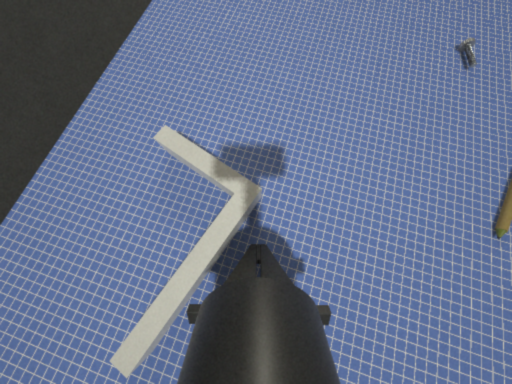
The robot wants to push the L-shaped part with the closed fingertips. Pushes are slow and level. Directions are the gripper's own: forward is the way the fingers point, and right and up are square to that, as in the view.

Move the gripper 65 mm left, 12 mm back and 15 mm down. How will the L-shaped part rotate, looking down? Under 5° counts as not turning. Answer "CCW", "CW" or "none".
CW

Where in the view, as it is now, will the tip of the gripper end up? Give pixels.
[188, 266]

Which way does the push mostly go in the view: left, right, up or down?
left

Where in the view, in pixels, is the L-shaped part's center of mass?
[201, 223]

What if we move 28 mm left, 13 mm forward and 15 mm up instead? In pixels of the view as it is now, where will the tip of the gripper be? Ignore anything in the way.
[230, 225]

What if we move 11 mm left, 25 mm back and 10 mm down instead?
[245, 273]

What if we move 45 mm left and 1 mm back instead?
[211, 246]
